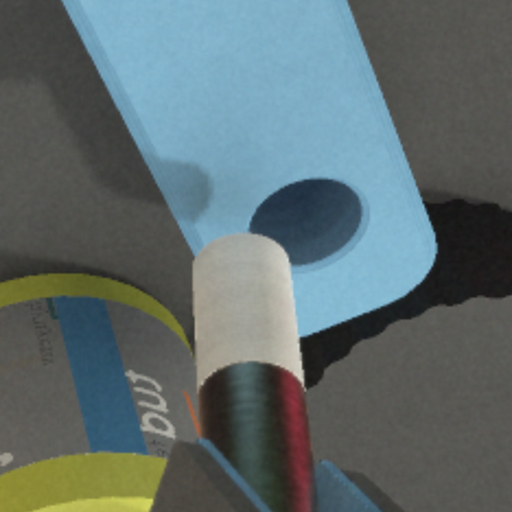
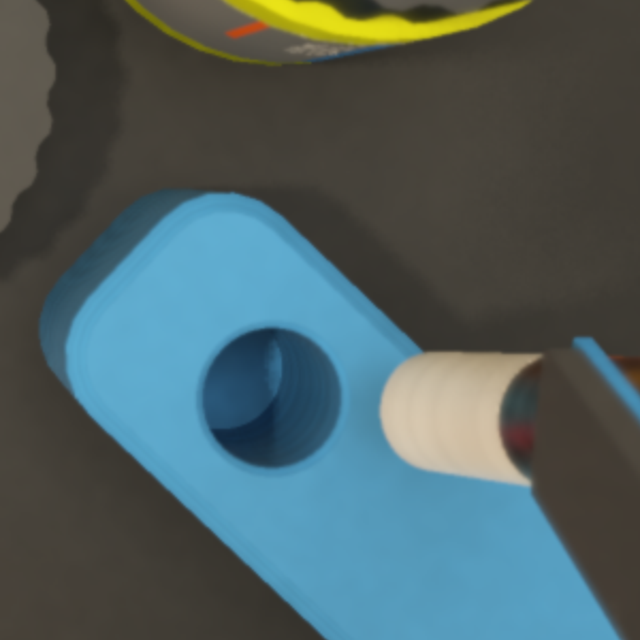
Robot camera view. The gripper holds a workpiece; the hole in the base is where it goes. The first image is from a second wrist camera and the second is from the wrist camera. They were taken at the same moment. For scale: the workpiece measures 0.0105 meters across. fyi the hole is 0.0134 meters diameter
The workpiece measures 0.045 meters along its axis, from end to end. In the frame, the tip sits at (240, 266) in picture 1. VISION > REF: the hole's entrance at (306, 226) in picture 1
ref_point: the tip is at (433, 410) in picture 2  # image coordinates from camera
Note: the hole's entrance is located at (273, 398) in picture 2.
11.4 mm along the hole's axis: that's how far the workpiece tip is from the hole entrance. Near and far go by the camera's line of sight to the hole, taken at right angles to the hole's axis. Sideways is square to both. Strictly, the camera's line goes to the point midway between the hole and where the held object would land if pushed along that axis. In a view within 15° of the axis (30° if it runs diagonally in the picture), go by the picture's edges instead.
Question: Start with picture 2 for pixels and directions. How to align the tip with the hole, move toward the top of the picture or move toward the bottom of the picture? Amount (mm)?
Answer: Down, 6 mm
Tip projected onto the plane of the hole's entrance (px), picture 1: (215, 207)
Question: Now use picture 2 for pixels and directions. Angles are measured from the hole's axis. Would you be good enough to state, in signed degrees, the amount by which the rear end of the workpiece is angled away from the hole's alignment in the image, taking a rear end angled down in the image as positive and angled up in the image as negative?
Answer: -9°
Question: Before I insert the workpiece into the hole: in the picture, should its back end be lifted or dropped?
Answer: Dropped
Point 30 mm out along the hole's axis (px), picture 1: (389, 397)
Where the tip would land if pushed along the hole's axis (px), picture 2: (397, 394)
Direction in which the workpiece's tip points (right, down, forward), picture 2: [-0.22, 0.08, 0.97]
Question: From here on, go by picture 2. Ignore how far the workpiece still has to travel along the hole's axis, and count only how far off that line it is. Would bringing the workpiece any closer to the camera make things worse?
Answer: No
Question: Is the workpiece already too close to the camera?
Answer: No
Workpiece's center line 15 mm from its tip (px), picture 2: (518, 418)
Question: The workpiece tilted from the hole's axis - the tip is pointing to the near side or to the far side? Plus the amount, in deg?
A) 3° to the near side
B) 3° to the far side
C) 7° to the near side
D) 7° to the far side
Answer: C
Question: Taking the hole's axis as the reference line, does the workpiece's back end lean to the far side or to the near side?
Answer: Far side
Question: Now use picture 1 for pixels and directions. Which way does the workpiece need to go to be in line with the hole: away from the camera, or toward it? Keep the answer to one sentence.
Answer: It needs to go away from the camera.
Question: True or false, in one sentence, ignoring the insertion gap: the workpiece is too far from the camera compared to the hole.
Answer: False, it is not too far from the camera.
